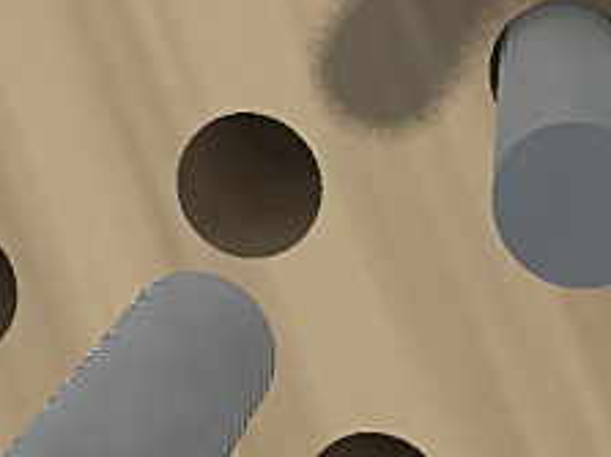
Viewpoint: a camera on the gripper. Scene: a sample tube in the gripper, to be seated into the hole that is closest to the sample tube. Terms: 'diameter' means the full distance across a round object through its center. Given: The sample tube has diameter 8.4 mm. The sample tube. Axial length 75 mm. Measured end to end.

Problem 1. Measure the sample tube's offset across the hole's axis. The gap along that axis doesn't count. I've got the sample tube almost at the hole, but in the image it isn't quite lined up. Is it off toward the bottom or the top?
bottom

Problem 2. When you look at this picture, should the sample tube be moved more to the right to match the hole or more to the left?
left

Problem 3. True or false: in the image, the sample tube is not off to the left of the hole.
True

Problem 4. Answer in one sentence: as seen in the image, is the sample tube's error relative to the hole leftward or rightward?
Its error is rightward.

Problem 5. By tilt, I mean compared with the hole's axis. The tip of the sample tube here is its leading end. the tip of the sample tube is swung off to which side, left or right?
right

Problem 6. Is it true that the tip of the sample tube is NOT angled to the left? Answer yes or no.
yes

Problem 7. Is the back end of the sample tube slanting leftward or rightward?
It slants leftward.
